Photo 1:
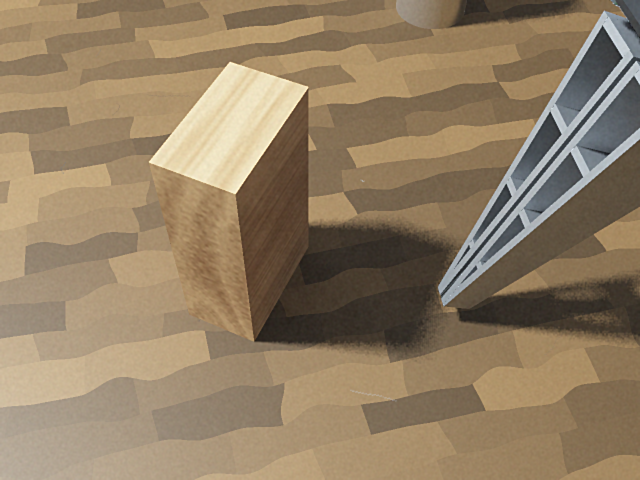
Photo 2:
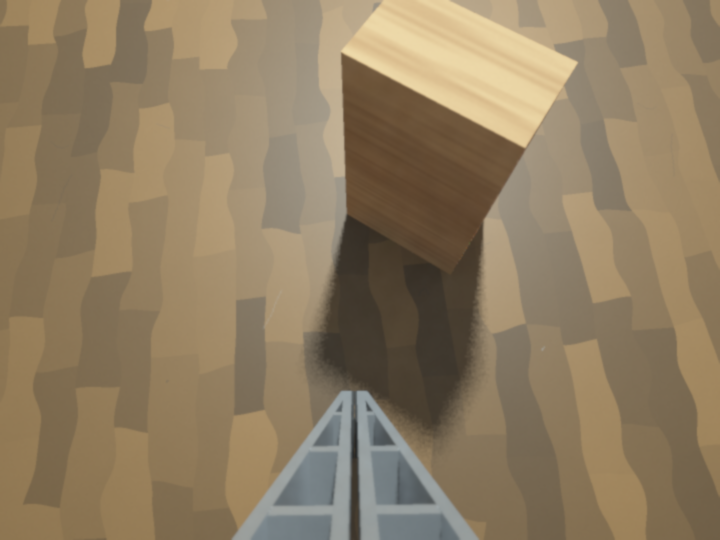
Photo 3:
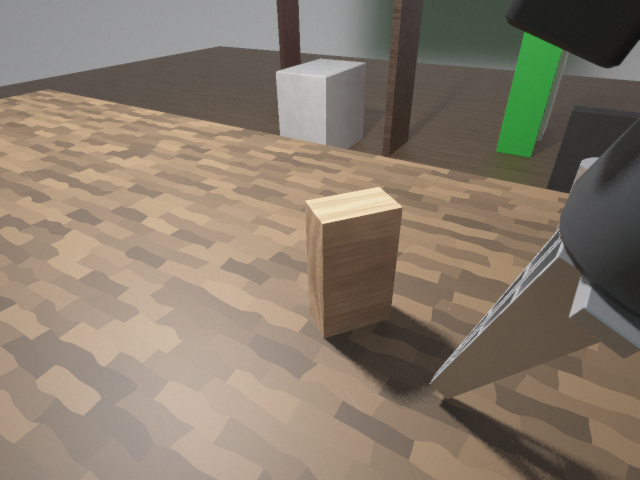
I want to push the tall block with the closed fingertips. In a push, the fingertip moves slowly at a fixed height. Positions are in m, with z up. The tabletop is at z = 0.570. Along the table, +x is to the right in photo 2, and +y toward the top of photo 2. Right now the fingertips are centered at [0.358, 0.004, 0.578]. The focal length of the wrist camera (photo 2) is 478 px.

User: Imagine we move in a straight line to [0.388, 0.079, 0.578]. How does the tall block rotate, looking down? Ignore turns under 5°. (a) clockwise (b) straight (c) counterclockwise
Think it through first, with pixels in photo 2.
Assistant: The push goes from [354, 408] to [435, 204].
In photo 2, it goes mostly up.
The center of mass is at [431, 157]. Projected to the push's height, it's at [417, 207].
The push's line passes right of the center of mass.
Pushing up, right of the center of mass, turns it counterclockwise.
Answer: c
